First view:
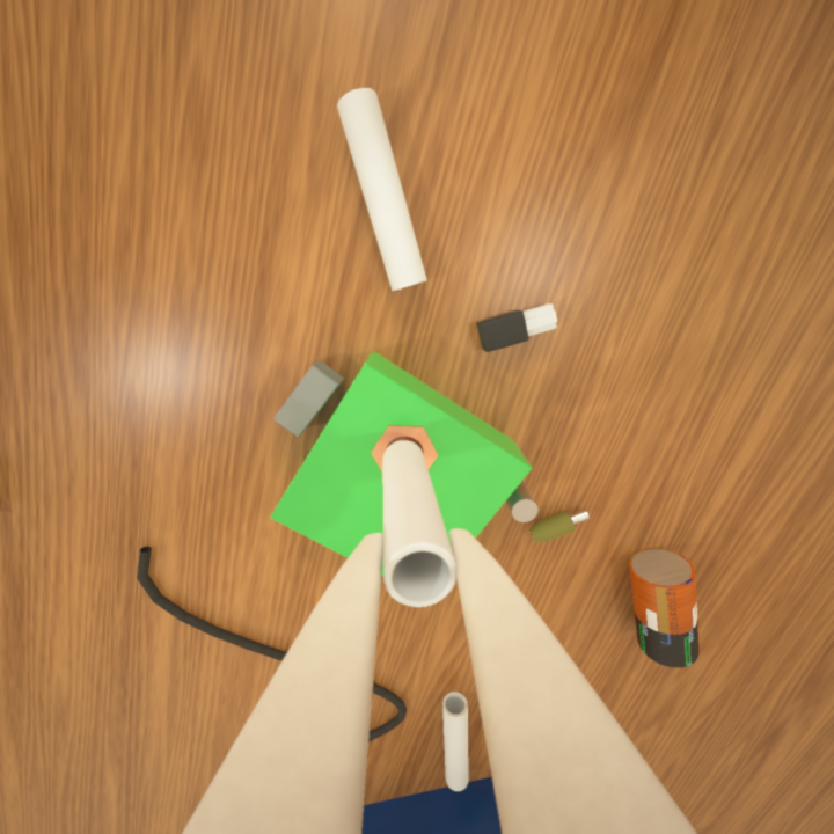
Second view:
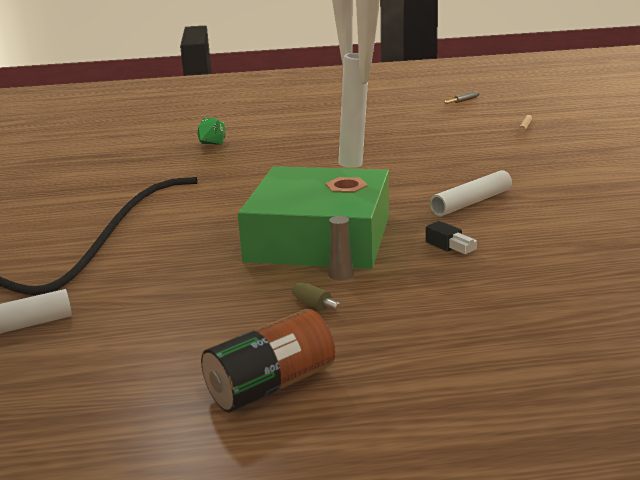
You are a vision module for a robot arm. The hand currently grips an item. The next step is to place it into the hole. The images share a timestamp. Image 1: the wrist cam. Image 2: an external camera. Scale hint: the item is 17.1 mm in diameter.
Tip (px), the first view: (403, 459)
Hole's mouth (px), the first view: (404, 454)
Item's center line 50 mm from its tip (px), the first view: (412, 519)
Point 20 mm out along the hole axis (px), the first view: (404, 473)
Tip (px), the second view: (350, 163)
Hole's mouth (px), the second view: (346, 183)
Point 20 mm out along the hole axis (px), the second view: (345, 157)
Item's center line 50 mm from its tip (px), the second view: (354, 94)
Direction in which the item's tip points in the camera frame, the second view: [-0.04, 0.89, 0.45]
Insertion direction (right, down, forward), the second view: [0.04, 0.91, 0.42]
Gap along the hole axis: 15 mm
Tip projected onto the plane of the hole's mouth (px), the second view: (351, 182)
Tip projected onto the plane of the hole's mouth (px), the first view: (403, 446)
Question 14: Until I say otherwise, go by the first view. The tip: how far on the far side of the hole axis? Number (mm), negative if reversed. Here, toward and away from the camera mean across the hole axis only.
-4
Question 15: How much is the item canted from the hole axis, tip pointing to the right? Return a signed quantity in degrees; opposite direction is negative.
-4
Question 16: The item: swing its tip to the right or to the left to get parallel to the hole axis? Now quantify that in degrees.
Right, 4°
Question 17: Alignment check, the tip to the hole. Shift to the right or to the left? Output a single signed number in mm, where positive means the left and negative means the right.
-1
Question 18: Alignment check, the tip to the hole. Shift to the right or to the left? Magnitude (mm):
Right, 1 mm
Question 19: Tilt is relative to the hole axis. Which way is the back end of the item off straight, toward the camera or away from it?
Toward the camera, by 4°.
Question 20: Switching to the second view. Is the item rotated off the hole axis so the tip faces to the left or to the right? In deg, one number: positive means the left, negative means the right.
5
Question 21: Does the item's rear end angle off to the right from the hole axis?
Yes
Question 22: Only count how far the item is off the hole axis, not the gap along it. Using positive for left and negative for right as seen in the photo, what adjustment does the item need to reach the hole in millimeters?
+3 mm
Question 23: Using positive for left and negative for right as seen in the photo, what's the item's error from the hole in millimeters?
-3 mm
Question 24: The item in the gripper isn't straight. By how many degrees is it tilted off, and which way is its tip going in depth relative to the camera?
2°, tip away from the camera
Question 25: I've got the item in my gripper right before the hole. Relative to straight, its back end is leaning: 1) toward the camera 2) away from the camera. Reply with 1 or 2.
1
